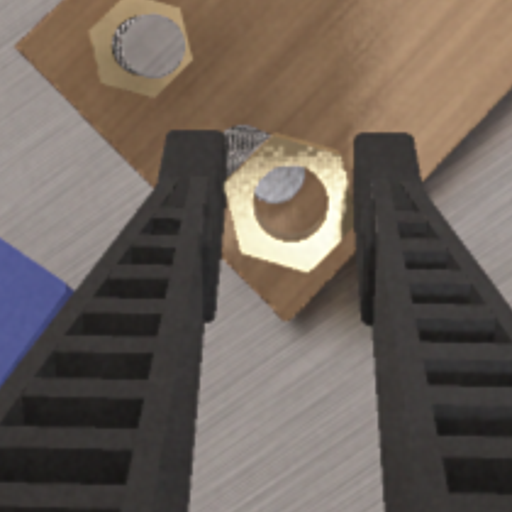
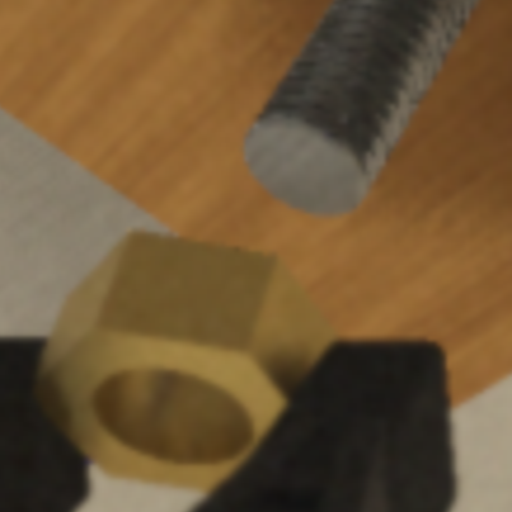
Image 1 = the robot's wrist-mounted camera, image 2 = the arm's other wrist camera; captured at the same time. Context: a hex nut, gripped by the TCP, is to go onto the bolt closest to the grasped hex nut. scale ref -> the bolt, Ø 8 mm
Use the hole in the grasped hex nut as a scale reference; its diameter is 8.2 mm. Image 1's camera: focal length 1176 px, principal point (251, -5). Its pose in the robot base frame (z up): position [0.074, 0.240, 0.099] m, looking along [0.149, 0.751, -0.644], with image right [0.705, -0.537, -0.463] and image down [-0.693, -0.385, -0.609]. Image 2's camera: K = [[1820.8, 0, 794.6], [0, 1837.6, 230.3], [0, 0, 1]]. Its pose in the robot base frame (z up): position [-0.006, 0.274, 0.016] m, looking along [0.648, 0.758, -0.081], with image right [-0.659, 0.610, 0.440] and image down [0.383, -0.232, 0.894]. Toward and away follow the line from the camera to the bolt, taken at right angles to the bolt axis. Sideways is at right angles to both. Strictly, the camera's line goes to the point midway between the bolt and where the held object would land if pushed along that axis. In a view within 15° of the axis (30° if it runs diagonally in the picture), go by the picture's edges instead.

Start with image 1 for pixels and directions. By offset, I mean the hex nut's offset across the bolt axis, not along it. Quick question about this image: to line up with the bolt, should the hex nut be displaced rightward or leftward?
It should be displaced rightward.

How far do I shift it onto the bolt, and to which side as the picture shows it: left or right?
0.7 mm to the right

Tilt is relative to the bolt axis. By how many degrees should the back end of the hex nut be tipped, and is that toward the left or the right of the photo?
12°, toward the right.

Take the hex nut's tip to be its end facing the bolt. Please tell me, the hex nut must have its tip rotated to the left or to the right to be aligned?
To the left.

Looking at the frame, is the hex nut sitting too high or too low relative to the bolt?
Too low

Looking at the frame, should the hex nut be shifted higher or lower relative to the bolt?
Higher

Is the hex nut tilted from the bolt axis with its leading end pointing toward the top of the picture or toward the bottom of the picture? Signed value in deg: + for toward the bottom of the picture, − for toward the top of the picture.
1

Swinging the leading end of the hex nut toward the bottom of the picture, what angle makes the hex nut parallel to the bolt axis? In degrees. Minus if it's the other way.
-1
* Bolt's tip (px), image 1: (275, 171)
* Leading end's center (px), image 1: (290, 196)
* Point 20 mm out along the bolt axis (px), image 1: (310, 191)
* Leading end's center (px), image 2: (208, 316)
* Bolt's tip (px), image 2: (302, 172)
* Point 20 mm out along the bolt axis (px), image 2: (139, 437)
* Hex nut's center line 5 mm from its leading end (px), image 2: (183, 390)
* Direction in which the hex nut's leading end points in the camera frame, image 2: [0.04, -0.73, 0.68]
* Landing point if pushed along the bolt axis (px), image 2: (307, 156)
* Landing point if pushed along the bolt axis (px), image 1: (269, 183)
